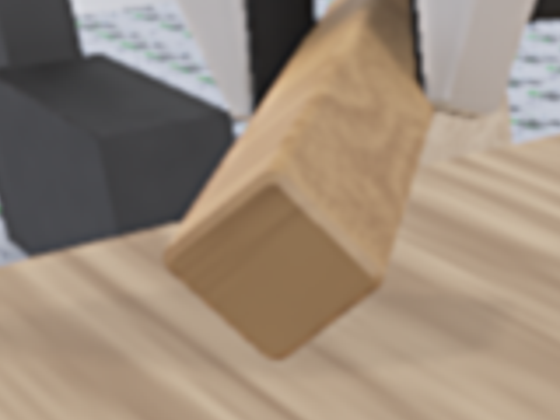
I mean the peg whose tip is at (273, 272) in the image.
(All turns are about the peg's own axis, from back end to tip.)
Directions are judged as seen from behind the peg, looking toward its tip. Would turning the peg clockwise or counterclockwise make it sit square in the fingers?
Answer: counterclockwise
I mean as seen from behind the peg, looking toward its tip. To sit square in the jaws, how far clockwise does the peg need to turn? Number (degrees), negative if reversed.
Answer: -28
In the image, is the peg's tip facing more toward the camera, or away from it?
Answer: toward
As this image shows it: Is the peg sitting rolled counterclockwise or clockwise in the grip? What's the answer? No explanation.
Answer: counterclockwise
